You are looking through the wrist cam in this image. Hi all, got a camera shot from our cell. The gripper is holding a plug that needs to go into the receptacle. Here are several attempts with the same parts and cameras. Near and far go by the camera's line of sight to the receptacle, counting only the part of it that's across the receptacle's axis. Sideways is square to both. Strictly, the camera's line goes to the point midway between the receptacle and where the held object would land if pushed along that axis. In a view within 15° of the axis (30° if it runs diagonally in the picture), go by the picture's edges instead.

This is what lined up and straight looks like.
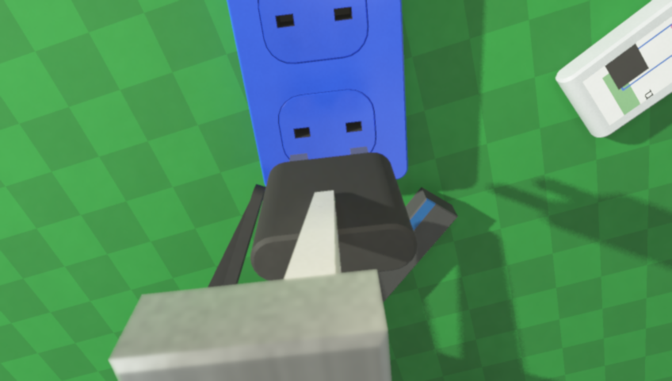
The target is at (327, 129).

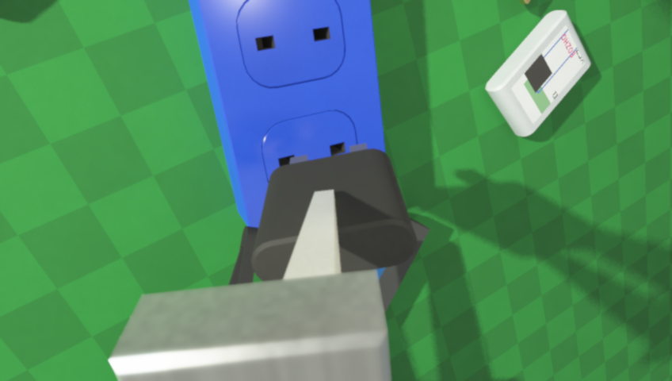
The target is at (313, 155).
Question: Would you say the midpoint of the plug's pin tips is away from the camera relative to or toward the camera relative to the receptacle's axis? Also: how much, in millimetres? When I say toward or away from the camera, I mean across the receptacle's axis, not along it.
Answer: Toward, 1.5 mm
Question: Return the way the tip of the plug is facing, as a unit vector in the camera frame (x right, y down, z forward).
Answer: [-0.03, -0.47, 0.88]
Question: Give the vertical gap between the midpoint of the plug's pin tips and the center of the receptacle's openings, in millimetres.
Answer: 15.5 mm

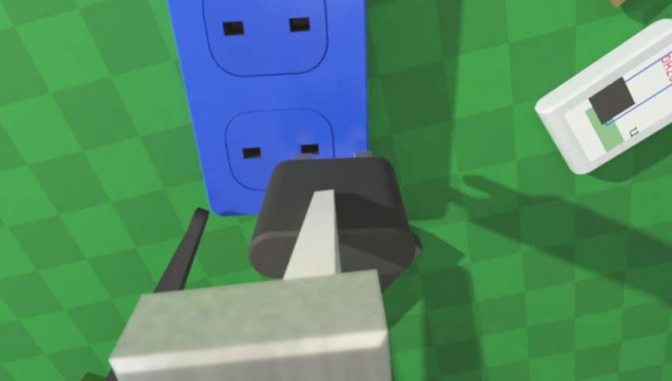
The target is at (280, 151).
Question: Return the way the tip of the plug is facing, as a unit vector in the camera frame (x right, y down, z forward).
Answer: [0.00, -0.45, 0.89]
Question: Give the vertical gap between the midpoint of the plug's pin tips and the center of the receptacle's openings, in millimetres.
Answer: 4.9 mm
